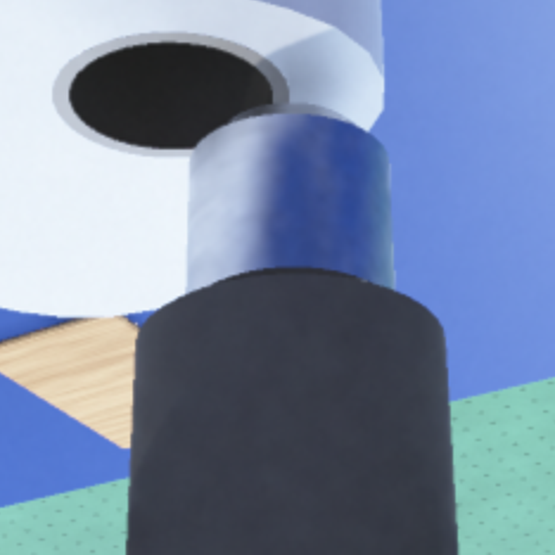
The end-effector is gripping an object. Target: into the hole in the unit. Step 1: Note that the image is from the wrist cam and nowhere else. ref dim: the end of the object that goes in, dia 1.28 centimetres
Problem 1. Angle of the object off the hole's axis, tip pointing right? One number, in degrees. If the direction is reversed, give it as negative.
0
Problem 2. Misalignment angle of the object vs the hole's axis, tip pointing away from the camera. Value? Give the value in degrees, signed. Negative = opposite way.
0
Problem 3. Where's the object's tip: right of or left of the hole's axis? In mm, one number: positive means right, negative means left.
7.6
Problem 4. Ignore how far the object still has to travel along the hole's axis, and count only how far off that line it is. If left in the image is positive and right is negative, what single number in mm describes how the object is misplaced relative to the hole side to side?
-7.6 mm
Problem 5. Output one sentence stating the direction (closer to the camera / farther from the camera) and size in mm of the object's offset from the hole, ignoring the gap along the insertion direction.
The object is 1.5 mm farther from the camera.
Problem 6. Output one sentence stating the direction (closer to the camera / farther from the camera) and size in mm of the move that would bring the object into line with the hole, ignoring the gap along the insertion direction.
Move it 1.5 mm closer to the camera.
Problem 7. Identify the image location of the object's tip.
[289, 139]
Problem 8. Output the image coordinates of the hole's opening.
[171, 97]
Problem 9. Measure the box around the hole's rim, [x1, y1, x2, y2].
[68, 41, 272, 149]
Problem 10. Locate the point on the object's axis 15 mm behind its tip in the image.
[290, 362]
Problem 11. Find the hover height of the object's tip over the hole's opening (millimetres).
2.2 mm
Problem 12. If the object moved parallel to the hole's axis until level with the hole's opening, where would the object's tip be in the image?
[288, 109]
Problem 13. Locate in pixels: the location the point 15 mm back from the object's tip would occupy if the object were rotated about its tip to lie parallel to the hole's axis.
[290, 362]
